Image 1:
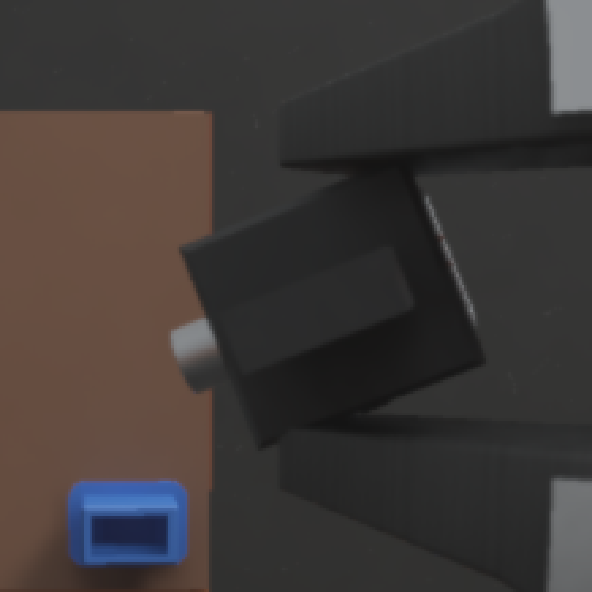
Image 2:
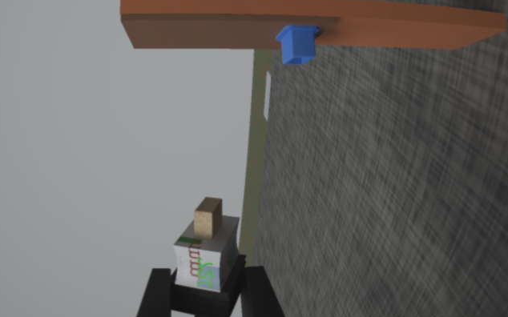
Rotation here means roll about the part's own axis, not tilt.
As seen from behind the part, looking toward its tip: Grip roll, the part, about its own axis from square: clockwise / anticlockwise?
anticlockwise
